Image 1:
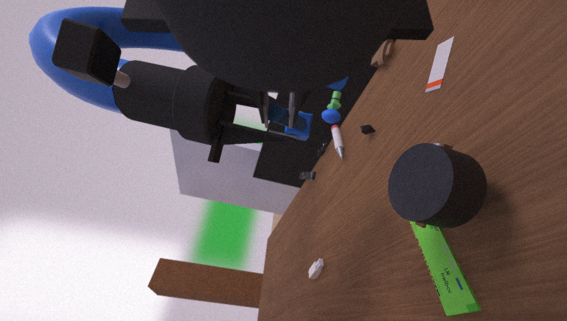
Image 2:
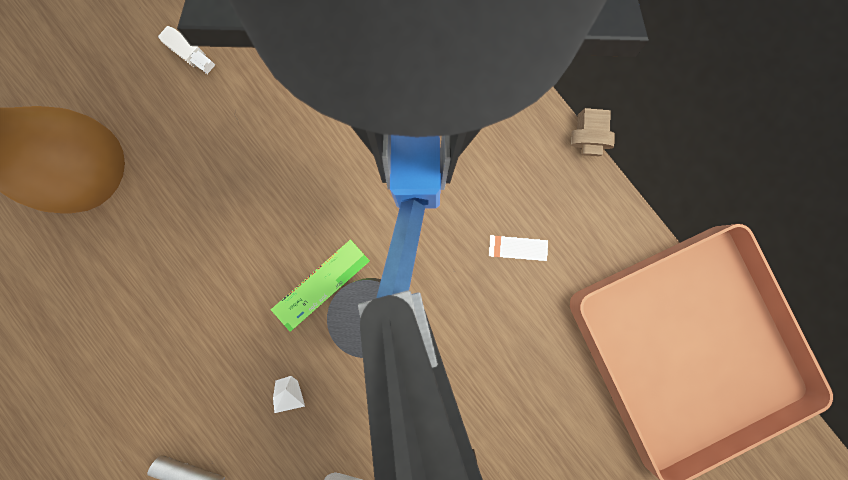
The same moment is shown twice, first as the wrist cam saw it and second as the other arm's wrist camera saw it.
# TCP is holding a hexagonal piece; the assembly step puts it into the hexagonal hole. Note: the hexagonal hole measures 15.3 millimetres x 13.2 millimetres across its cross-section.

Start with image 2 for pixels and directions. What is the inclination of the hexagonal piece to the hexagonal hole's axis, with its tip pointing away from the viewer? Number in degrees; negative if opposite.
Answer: 24
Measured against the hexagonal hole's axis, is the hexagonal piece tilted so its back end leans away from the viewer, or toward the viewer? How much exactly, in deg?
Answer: toward, 24°
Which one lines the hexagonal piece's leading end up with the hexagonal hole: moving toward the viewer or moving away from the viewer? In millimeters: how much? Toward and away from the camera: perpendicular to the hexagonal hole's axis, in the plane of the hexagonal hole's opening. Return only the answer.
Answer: toward, 2 mm
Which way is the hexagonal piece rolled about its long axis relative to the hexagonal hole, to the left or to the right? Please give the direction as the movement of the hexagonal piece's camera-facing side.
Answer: right
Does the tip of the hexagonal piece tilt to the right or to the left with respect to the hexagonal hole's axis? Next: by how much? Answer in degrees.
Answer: right, 9°
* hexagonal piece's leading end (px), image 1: (301, 124)
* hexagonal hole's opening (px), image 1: (299, 123)
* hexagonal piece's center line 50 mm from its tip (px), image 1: (280, 115)
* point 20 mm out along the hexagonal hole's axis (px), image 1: (301, 118)
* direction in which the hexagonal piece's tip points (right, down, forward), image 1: [0.40, -0.02, 0.92]
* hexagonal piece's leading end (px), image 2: (412, 209)
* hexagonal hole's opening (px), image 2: (415, 202)
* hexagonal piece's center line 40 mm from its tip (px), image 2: (397, 276)
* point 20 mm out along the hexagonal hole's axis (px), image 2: (415, 240)
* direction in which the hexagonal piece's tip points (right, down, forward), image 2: [0.15, -0.81, 0.57]
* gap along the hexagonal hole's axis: 3 mm
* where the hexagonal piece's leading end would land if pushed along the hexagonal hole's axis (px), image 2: (412, 203)
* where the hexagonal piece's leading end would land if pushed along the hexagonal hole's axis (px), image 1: (300, 125)
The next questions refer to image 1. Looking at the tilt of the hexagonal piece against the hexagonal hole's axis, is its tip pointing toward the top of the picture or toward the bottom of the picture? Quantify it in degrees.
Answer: up, 4°
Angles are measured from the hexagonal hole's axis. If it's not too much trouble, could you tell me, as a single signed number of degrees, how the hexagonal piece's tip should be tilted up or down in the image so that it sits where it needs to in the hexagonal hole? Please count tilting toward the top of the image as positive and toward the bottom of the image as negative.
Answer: -4°
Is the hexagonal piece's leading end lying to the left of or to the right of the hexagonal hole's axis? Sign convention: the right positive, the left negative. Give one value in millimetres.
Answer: 1
